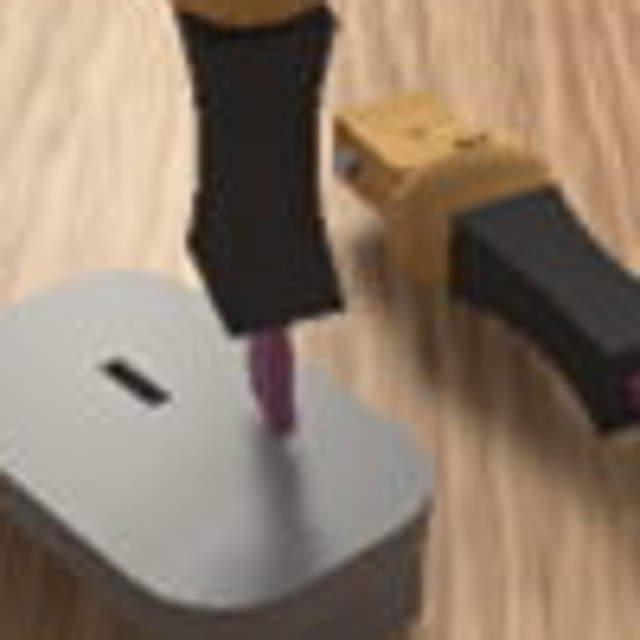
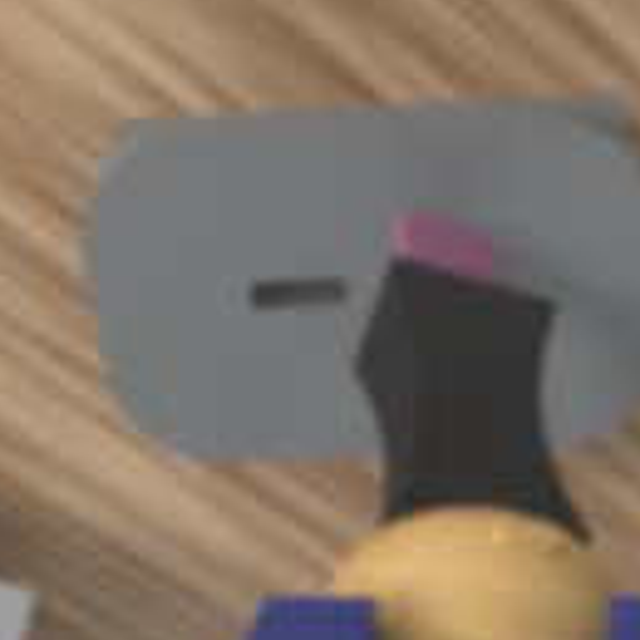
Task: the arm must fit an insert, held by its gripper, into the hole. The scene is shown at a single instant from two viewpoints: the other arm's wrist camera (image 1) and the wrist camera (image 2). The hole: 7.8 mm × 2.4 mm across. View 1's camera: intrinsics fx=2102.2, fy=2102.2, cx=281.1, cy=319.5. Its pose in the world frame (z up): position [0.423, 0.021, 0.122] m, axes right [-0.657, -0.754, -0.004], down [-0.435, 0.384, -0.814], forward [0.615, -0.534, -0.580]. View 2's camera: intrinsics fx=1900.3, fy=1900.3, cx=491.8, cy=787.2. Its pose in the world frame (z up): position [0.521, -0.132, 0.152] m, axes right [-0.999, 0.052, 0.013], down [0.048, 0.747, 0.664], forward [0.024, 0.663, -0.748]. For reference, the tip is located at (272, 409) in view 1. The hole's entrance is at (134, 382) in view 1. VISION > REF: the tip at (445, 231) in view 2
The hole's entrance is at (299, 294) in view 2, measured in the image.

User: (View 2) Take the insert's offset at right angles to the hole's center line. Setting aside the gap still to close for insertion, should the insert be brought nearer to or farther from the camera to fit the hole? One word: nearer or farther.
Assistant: farther
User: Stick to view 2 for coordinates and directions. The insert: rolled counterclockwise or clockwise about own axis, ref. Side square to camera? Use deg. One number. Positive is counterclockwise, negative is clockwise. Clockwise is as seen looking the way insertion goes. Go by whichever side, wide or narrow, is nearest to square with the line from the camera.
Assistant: -23
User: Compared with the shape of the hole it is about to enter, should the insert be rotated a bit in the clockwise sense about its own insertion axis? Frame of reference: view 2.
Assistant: No
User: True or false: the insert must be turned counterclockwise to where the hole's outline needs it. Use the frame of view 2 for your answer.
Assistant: True
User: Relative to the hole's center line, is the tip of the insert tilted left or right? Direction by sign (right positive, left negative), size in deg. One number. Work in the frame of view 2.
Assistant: -3
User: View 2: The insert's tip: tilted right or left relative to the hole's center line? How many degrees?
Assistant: Left, 3°
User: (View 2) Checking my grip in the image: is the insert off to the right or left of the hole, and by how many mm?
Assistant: Right, 10.9 mm
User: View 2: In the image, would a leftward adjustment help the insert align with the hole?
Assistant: Yes
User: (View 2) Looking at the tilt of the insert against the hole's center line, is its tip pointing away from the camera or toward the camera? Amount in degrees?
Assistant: Toward, 5°
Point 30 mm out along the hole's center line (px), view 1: (117, 69)
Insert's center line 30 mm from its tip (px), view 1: (253, 109)
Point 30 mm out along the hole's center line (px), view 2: (271, 504)
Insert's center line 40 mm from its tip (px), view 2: (473, 571)
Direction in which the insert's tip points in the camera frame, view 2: [-0.06, -0.73, 0.69]
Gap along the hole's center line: 1.4 mm
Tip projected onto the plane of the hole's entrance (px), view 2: (445, 223)
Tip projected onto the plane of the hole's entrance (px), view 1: (273, 422)
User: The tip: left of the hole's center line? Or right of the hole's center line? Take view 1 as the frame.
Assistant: Right
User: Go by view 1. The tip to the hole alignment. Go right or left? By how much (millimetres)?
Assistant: Left, 11.4 mm
